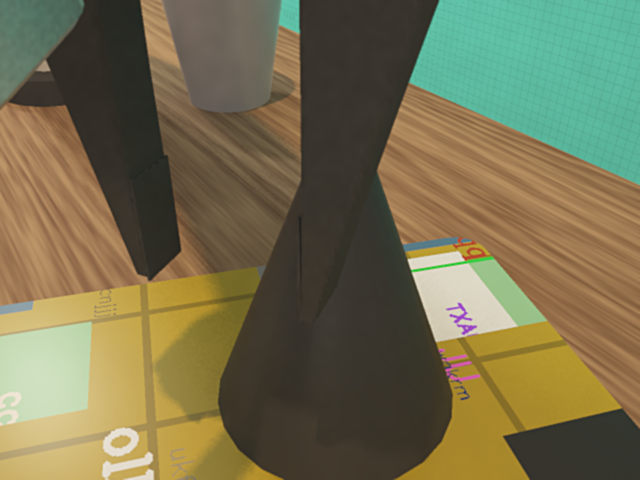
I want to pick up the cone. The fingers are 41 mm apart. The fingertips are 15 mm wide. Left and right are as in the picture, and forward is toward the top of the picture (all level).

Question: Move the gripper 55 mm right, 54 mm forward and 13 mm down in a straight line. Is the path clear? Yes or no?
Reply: No
